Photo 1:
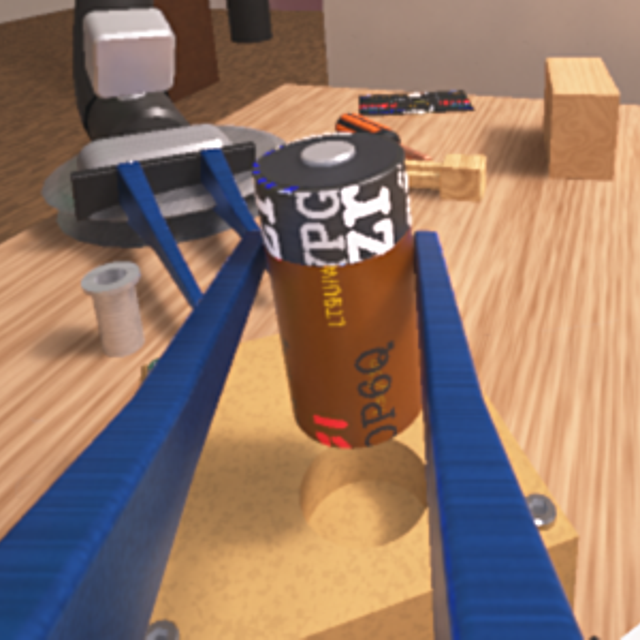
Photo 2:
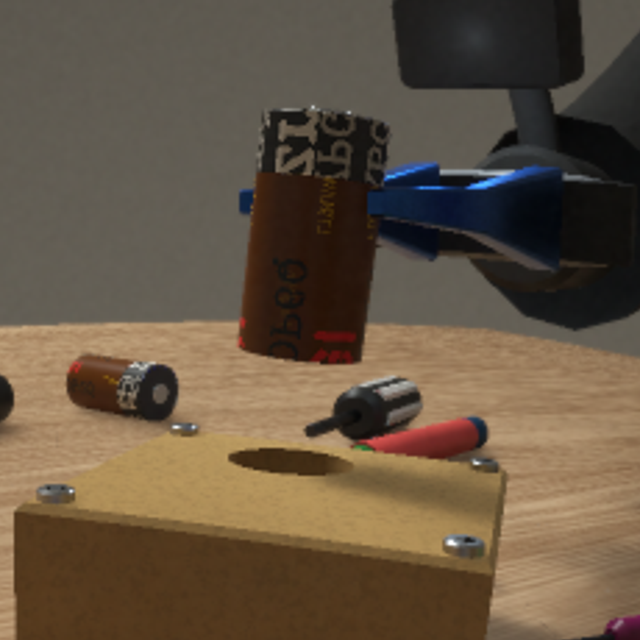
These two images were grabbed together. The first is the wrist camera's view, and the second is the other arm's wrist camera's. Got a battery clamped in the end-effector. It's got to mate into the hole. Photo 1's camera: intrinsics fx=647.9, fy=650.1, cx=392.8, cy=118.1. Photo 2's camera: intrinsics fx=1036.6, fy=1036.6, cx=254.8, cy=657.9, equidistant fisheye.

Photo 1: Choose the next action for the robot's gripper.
Swing the battery's tail end 3° right, pivoting on its lower end. Then guide it straight in.
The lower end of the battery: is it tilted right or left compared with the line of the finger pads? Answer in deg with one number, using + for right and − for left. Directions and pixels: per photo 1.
5
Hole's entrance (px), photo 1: [365, 486]
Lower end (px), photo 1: [359, 396]
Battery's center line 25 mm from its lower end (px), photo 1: [345, 285]
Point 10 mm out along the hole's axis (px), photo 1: [362, 448]
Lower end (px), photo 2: [299, 354]
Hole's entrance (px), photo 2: [291, 461]
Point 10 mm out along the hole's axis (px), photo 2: [294, 414]
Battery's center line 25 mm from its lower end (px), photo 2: [313, 235]
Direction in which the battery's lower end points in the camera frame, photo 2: [-0.11, 0.91, 0.41]
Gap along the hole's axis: 22.9 mm
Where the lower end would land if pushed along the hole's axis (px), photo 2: [291, 460]
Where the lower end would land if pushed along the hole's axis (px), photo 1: [365, 487]
